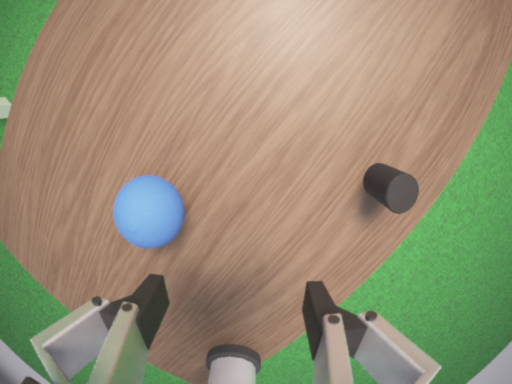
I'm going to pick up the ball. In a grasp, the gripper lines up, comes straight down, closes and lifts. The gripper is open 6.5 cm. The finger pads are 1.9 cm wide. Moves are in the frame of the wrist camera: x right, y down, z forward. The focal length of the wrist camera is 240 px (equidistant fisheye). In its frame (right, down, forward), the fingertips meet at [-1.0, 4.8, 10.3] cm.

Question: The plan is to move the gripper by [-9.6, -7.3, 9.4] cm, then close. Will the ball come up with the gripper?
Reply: No.

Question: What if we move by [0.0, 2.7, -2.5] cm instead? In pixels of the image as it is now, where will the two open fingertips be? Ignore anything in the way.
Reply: [156, 364] and [309, 374]

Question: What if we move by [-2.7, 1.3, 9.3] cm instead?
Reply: [175, 260] and [249, 265]

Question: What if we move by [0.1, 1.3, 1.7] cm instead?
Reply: [180, 299] and [297, 304]

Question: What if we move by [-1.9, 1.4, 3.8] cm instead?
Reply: [162, 285] and [261, 292]
